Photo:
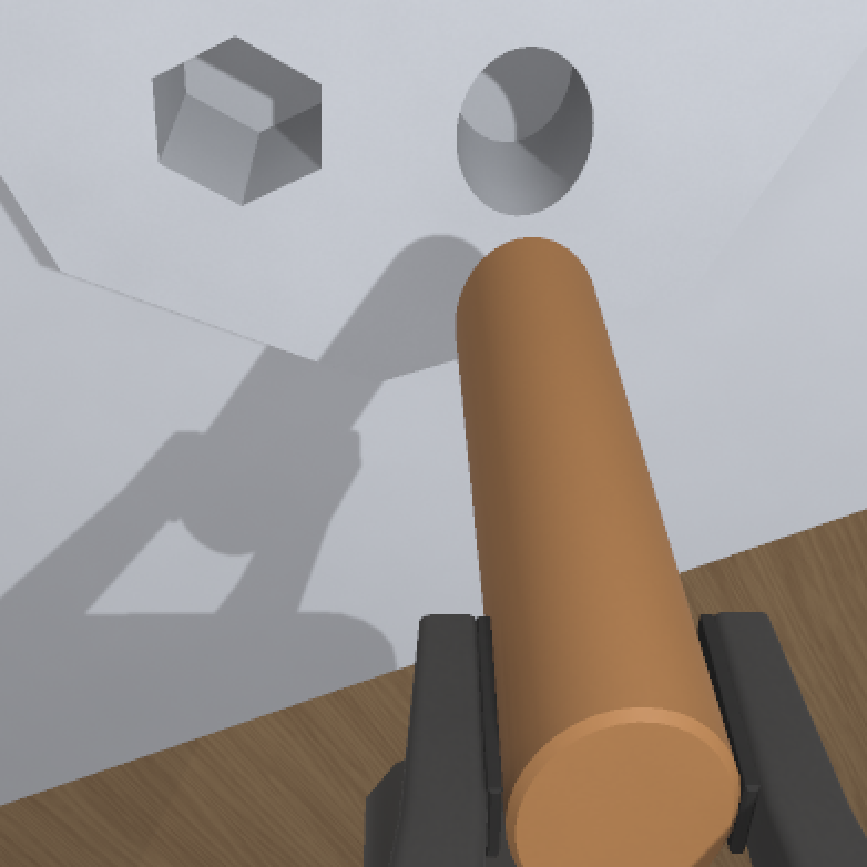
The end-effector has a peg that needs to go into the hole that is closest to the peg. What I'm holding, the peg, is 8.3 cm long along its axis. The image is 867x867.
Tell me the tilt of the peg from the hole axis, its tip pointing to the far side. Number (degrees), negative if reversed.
1

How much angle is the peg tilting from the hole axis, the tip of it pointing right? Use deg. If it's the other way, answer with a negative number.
-1

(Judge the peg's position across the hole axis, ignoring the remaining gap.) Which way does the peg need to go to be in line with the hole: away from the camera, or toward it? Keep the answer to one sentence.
It needs to go toward the camera.

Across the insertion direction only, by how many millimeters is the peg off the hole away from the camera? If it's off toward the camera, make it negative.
+16.3 mm

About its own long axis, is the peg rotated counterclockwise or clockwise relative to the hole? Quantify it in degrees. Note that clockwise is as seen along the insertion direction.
counterclockwise, 3 deg

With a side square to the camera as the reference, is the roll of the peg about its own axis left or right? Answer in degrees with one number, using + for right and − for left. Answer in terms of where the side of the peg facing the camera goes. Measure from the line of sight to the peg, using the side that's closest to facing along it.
11

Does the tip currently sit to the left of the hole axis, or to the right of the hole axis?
left

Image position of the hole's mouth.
(524, 134)

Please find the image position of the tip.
(525, 319)

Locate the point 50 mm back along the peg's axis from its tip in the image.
(572, 560)

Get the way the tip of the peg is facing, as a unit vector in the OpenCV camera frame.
[-0.04, -0.48, 0.88]

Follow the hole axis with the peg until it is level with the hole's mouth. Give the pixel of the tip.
(509, 215)
